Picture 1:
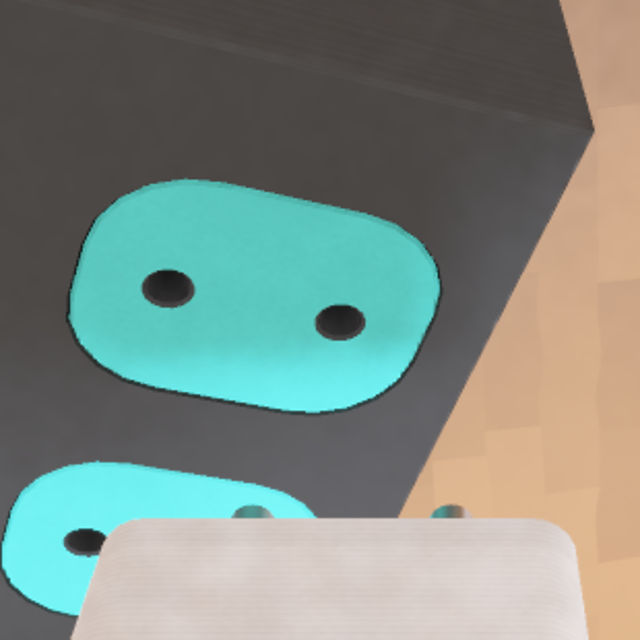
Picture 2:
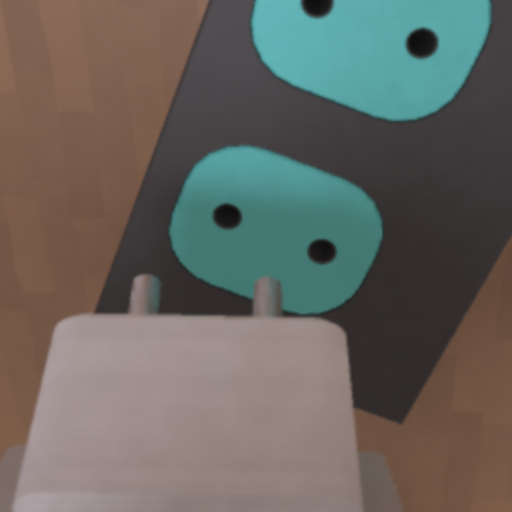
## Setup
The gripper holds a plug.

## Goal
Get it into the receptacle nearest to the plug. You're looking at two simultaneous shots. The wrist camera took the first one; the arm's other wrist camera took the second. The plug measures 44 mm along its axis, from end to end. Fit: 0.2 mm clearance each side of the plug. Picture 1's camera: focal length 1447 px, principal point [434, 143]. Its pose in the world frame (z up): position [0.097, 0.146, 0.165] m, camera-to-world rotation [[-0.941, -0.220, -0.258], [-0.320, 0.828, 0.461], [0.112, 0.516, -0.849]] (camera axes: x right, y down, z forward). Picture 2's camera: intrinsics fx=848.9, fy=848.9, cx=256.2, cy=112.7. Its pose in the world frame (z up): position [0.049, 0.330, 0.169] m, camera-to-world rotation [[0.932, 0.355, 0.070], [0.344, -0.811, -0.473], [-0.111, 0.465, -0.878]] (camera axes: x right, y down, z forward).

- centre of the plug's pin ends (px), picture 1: [352, 520]
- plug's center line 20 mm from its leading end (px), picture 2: [200, 393]

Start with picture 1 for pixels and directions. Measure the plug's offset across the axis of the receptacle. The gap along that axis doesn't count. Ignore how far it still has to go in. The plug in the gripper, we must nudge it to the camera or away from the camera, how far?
To the camera, 4.6 mm.

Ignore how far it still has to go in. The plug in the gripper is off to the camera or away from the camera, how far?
Away from the camera, 4.6 mm.
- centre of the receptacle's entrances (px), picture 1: [255, 306]
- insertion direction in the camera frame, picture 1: [-0.08, -0.61, 0.79]

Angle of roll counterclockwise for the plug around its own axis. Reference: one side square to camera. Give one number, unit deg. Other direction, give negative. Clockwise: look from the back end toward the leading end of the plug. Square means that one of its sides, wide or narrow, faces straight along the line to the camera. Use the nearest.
+5
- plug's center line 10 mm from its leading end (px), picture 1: [346, 588]
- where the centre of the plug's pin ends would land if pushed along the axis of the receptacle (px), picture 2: [224, 207]

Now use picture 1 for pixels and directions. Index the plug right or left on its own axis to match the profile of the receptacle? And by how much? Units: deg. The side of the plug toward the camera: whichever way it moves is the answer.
right, 19 degrees

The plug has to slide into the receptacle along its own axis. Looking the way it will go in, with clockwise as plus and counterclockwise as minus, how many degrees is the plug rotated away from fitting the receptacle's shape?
-19°

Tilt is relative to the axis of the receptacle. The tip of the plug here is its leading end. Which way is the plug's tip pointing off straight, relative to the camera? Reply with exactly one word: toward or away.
away

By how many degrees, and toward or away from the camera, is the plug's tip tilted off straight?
16 degrees, away from the camera.
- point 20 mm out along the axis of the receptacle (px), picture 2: [268, 295]
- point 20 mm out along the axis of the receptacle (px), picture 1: [250, 450]

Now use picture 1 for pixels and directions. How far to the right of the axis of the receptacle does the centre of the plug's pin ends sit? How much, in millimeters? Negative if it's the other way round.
+9.7
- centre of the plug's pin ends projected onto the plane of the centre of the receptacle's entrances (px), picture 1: [345, 335]

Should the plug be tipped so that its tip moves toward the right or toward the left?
Its tip should move toward the left.

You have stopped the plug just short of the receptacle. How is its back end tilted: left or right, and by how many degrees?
Left, 5°
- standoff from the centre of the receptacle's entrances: 25.1 mm
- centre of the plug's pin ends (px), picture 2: [207, 282]
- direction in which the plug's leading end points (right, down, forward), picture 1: [0.00, -0.37, 0.93]
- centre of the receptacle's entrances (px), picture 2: [274, 234]
